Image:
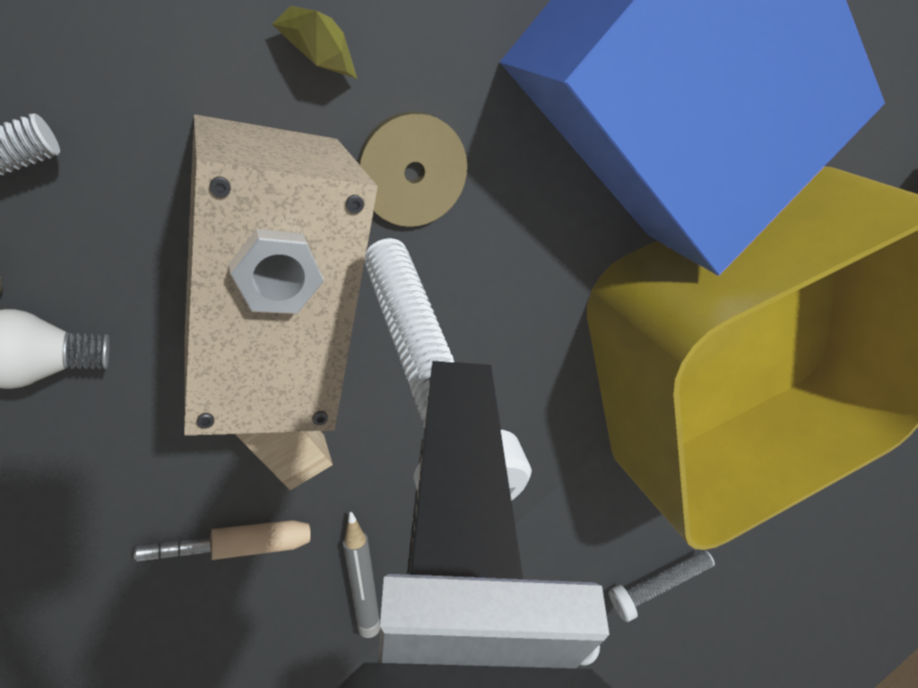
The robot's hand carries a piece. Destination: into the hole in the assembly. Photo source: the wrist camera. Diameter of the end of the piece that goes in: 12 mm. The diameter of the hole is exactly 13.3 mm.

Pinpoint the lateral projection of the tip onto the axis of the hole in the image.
[280, 282]

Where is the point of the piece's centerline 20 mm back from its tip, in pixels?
[405, 307]

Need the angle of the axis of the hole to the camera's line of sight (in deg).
24.8°

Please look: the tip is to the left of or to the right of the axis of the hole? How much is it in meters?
Right, 0.0277 m

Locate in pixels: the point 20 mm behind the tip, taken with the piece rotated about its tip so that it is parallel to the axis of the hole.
[406, 285]

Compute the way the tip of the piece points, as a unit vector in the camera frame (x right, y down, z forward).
[-0.33, -0.74, 0.59]

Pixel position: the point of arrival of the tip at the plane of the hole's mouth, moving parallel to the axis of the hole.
[382, 250]

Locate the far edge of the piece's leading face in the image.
[391, 268]

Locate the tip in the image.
[385, 254]

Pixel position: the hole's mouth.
[279, 278]

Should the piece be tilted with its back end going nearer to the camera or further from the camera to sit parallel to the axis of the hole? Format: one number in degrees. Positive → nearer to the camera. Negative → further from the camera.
+17.3

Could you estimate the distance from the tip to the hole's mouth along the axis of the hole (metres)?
0.0028 m

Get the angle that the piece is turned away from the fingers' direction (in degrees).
19.1°
